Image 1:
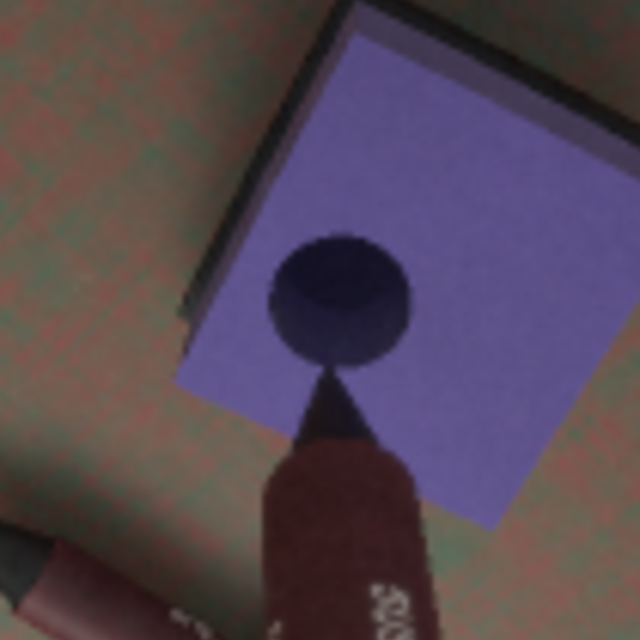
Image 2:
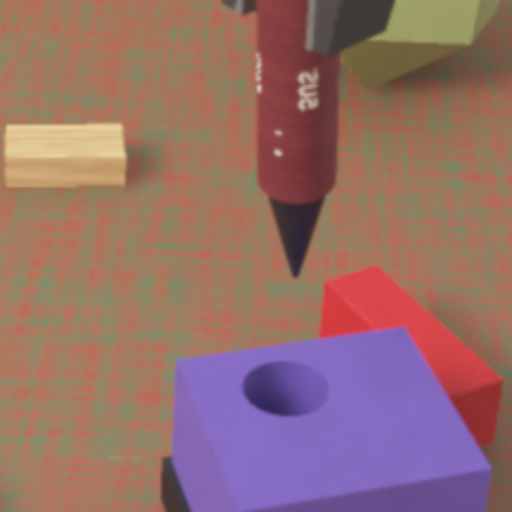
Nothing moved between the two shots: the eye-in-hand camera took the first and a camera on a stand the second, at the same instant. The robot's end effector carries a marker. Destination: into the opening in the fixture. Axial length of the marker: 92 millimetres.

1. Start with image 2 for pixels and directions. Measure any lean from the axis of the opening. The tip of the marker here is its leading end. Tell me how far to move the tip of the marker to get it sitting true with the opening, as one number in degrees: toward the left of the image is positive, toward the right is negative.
3°

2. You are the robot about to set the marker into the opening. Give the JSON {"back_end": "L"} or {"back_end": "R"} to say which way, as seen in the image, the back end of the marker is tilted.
{"back_end": "L"}

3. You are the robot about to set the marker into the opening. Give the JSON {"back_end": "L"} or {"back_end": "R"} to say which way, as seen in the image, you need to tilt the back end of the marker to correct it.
{"back_end": "R"}

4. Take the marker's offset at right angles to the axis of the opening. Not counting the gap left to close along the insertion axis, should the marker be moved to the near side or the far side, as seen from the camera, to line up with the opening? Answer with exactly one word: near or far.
near

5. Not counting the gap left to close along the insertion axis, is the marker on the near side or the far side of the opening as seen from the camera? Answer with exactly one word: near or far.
far

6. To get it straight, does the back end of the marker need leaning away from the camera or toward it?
Away from the camera
